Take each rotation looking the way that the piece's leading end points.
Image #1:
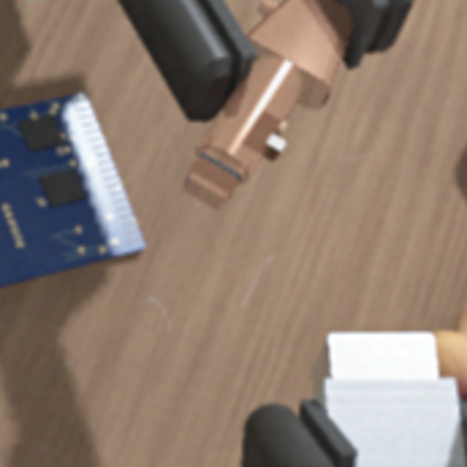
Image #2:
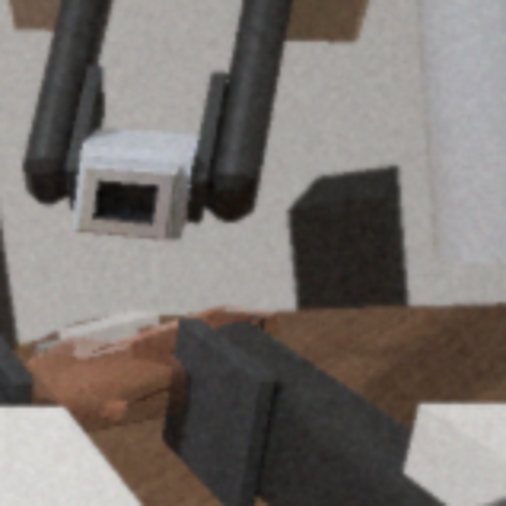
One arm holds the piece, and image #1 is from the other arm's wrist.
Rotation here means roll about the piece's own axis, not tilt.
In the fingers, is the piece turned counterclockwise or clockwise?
counterclockwise
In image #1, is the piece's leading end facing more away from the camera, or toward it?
toward
